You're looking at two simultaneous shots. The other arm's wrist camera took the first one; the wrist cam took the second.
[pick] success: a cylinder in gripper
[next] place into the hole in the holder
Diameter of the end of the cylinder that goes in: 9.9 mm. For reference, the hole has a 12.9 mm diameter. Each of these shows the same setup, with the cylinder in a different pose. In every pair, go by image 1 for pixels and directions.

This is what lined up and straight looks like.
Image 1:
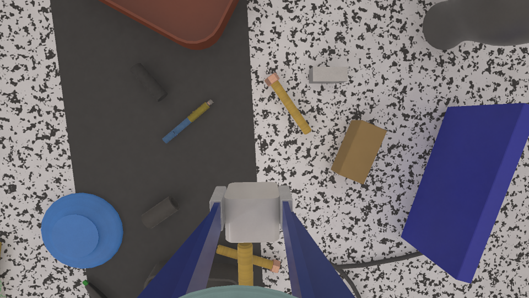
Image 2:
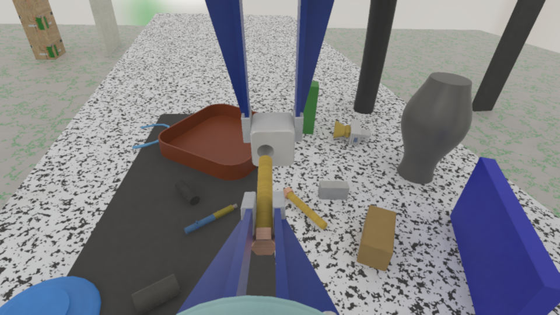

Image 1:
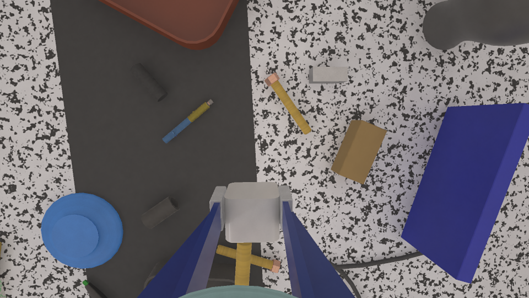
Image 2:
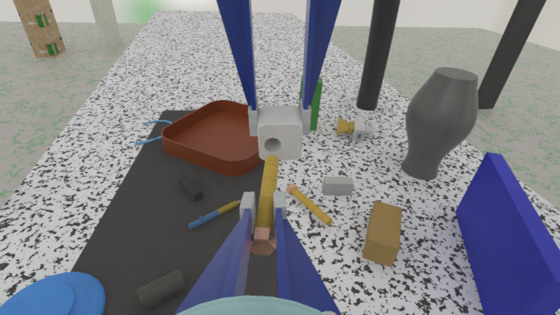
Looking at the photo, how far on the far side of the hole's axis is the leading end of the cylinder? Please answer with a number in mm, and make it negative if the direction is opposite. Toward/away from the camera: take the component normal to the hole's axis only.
5.4
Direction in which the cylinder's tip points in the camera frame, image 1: [0.07, -0.98, -0.16]

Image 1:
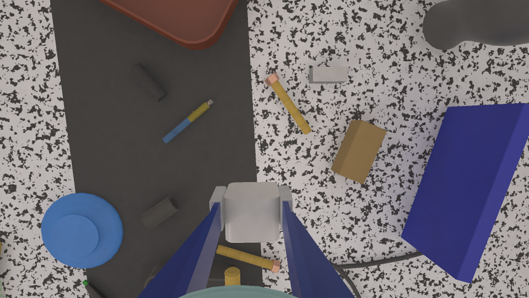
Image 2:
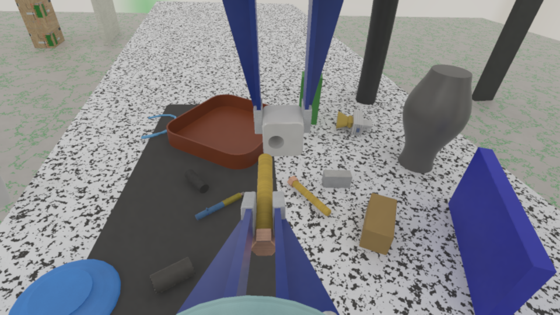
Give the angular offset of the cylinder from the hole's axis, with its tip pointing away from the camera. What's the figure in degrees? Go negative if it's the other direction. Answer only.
0
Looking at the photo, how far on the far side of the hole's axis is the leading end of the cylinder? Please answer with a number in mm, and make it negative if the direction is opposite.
-4.4
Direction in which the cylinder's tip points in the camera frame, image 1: [-0.01, -0.99, -0.17]

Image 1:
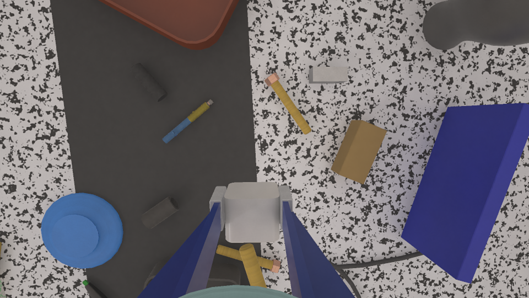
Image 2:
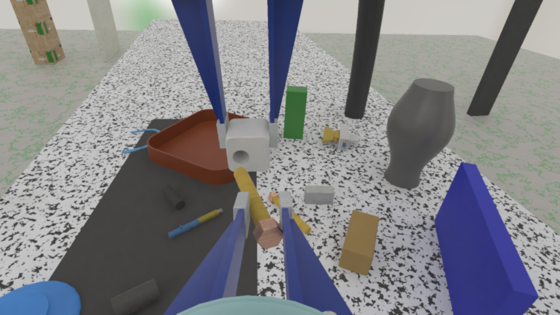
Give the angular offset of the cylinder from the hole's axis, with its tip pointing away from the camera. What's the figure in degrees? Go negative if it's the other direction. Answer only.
12
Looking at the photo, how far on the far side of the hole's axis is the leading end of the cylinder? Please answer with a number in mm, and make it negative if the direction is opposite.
3.9
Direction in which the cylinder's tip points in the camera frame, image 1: [-0.31, -0.95, 0.02]

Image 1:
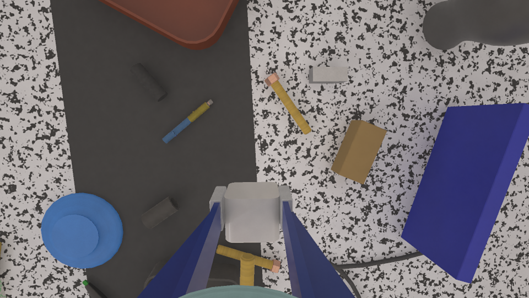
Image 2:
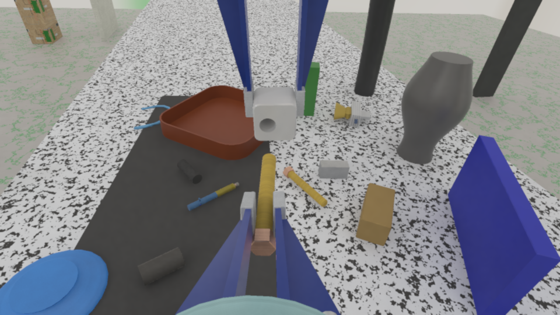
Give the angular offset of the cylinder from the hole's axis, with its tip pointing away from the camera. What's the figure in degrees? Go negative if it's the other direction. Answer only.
0
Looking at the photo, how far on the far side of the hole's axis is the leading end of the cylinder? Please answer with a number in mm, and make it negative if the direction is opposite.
11.0
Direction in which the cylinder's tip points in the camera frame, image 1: [0.04, -0.99, -0.16]

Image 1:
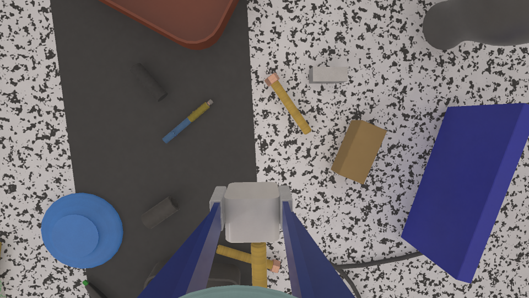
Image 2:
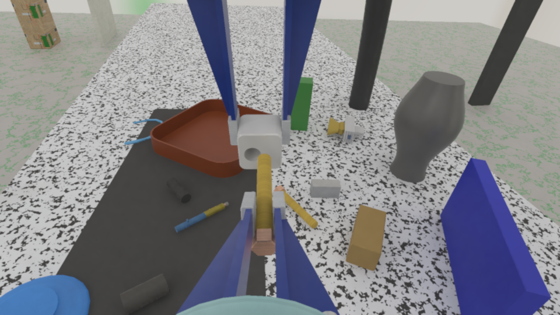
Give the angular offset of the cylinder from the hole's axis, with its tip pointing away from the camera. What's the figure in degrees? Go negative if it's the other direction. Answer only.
0
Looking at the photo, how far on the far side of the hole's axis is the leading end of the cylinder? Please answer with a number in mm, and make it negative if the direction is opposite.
-3.4
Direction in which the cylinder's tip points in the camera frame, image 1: [-0.02, -0.98, -0.17]
